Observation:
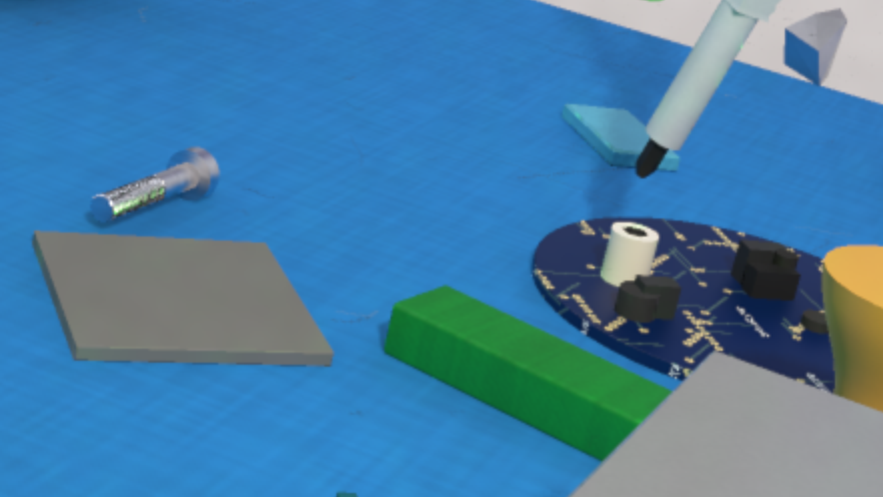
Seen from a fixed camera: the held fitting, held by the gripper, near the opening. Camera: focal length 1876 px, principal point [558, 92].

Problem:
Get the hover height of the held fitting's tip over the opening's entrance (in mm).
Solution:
9 mm
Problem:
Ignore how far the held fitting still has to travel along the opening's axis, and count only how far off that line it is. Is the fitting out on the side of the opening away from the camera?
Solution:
Yes
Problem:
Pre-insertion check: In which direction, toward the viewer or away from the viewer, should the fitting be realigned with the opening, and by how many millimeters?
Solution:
Toward the viewer, 6 mm
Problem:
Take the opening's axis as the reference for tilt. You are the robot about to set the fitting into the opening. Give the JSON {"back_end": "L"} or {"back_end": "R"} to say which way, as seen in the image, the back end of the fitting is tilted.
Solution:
{"back_end": "R"}
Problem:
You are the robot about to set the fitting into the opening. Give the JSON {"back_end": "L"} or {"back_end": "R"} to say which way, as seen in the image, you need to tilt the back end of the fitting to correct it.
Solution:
{"back_end": "L"}
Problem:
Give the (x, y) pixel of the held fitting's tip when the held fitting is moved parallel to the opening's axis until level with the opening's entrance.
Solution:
[629, 219]
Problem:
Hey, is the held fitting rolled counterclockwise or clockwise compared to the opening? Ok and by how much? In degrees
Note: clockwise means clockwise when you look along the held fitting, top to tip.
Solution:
Unclear from this view: somewhere between 10 degrees clockwise and 32 degrees counterclockwise. I'd look again from closer, or from another side.
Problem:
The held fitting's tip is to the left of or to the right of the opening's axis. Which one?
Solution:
left
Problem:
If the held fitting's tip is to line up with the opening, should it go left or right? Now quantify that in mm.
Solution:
right, 2 mm
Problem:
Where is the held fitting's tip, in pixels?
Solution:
[640, 175]
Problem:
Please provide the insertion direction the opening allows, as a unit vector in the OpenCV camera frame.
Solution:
[-0.22, 0.94, 0.27]
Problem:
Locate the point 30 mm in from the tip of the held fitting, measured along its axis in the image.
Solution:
[719, 43]
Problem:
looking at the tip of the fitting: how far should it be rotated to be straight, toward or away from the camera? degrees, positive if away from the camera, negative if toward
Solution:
-4°
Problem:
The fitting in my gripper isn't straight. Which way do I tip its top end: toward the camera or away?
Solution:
Away from the camera.
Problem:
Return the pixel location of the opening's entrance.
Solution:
[635, 231]
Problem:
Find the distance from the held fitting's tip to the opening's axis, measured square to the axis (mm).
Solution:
6 mm
